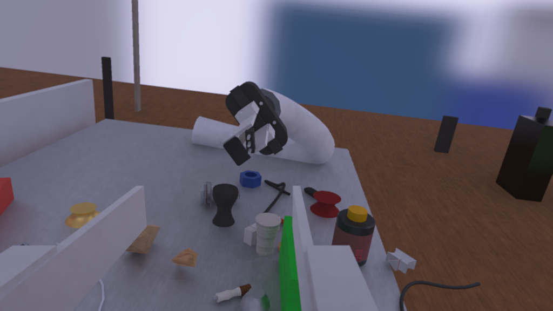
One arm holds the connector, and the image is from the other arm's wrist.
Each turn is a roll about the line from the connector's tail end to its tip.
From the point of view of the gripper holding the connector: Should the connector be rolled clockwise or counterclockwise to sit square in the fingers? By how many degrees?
31.9° clockwise
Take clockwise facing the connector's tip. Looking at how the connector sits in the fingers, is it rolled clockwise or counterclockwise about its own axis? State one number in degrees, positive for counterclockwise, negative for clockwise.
-31.9
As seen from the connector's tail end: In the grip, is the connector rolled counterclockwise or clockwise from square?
Counterclockwise
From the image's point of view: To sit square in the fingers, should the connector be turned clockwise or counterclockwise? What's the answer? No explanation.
Counterclockwise
